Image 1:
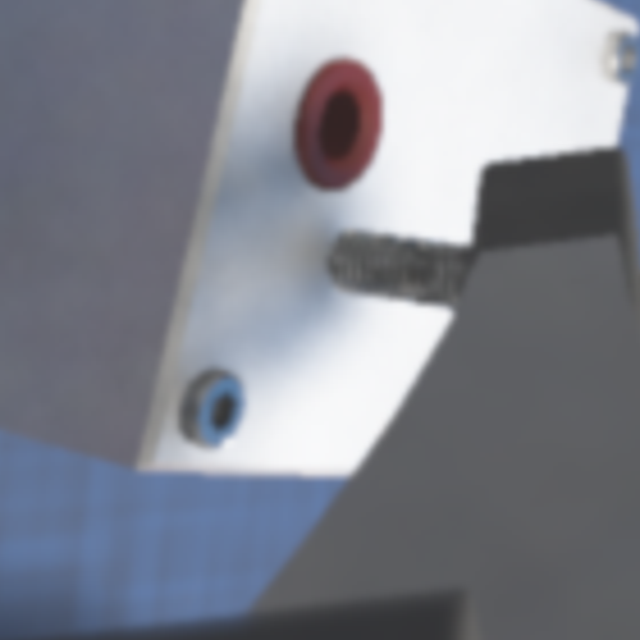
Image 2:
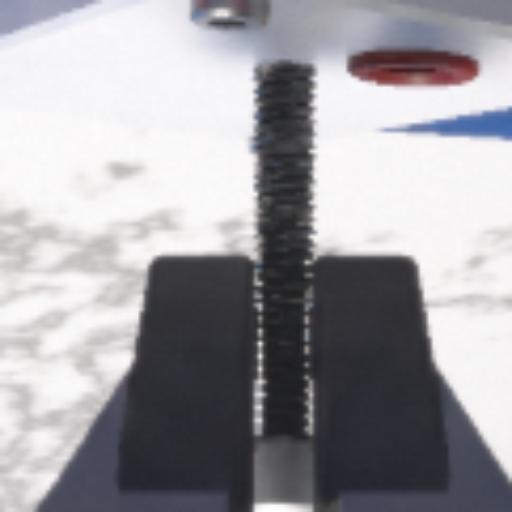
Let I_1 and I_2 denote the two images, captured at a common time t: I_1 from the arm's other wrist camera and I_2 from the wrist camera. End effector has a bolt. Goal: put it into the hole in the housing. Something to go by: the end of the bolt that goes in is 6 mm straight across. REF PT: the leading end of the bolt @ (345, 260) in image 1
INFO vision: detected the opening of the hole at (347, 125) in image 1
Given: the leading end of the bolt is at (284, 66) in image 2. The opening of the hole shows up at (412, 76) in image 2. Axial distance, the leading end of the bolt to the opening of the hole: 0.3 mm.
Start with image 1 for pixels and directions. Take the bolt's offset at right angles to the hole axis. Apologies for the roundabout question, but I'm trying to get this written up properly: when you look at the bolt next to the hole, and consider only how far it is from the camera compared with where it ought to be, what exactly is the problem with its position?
It's too far from the camera
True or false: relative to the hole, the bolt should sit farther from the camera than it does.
False
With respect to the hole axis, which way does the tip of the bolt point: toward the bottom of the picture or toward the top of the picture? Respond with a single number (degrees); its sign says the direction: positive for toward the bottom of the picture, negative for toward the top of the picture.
2
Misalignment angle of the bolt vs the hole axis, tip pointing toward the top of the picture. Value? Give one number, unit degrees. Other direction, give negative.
-2
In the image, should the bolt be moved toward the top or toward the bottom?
Top
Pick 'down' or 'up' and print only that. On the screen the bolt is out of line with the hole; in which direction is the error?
down
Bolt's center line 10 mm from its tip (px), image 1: (436, 273)
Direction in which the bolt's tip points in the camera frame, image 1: [-0.86, -0.04, 0.51]
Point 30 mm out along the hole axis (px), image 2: (402, 410)
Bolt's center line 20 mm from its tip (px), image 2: (284, 291)
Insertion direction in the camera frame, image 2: [0.04, -0.98, 0.20]
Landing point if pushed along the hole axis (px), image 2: (284, 63)
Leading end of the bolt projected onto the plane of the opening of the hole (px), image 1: (343, 259)
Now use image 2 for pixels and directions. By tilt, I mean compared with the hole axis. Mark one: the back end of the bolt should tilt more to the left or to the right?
left
